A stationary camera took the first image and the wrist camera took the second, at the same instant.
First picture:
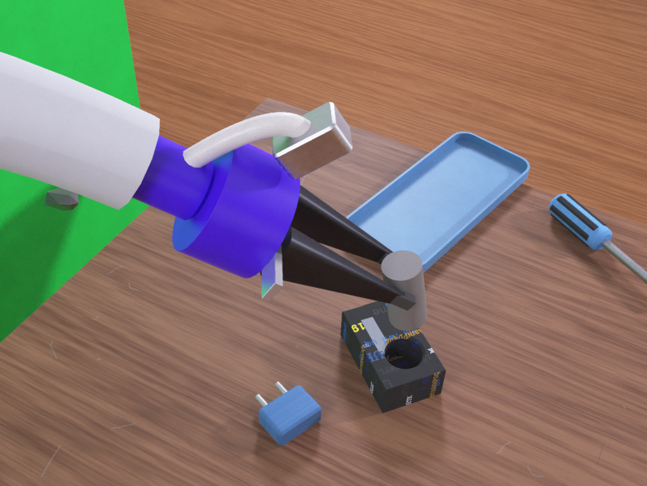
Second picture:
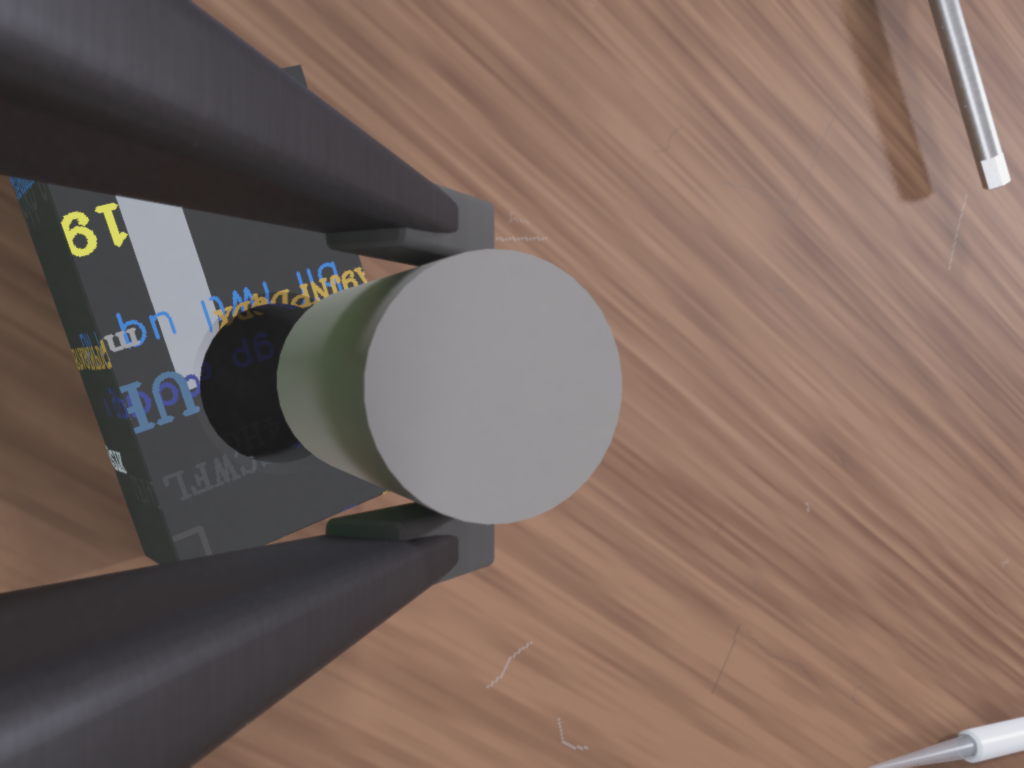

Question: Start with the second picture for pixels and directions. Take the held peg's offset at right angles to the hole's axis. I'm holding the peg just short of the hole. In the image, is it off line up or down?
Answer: up

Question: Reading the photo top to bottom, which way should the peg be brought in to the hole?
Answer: Toward the bottom

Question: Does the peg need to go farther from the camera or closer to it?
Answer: Farther from the camera, by 1.1 mm.

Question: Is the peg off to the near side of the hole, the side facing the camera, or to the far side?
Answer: near

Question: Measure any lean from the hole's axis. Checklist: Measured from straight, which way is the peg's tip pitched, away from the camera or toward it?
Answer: The tip is pitched 10.4° away from the camera.
